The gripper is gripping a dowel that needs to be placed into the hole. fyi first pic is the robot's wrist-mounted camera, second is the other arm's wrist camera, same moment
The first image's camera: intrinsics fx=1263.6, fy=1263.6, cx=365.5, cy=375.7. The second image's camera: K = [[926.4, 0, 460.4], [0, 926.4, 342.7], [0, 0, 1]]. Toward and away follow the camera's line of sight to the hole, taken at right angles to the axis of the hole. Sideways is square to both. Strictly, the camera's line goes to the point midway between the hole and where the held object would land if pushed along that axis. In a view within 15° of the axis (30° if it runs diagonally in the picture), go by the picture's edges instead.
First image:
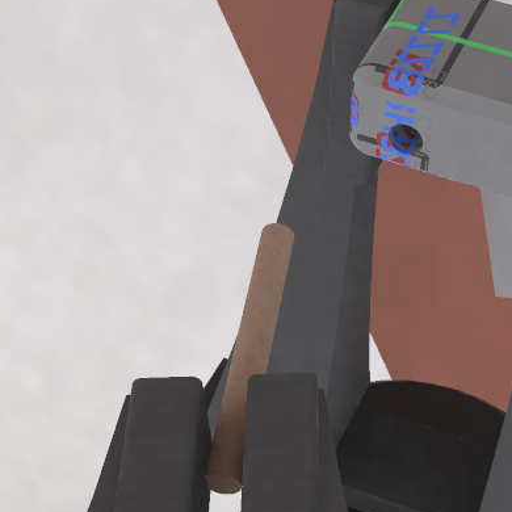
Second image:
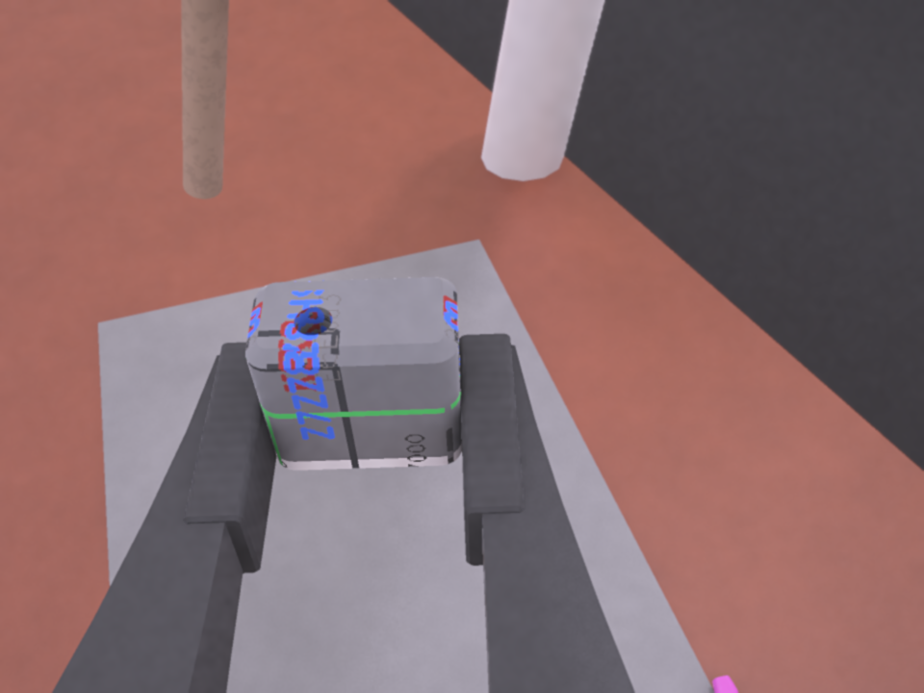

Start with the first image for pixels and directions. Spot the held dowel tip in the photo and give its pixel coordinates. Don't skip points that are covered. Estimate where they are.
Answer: (278, 234)
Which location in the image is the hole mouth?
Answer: (405, 139)
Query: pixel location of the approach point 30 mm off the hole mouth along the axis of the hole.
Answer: (320, 288)
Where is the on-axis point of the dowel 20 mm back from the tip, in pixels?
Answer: (250, 360)
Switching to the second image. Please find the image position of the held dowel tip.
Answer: (202, 185)
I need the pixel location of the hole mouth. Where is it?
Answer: (313, 320)
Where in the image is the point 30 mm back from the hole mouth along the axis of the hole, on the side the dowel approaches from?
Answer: (271, 126)
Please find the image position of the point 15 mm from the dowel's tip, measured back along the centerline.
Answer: (204, 71)
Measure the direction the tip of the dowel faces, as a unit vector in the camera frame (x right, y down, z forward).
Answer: [-0.22, 0.60, 0.77]
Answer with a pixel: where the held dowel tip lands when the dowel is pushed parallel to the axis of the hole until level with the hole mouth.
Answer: (245, 326)
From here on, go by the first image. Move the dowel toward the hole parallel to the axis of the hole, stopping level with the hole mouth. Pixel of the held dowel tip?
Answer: (346, 125)
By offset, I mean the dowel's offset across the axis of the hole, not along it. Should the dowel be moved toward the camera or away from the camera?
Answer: toward the camera
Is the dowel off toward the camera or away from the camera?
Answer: away from the camera
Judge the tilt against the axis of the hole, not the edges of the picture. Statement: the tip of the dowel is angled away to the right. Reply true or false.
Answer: false
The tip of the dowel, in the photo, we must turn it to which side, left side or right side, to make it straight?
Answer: right
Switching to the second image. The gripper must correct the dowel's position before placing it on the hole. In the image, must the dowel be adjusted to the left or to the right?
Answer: To the right
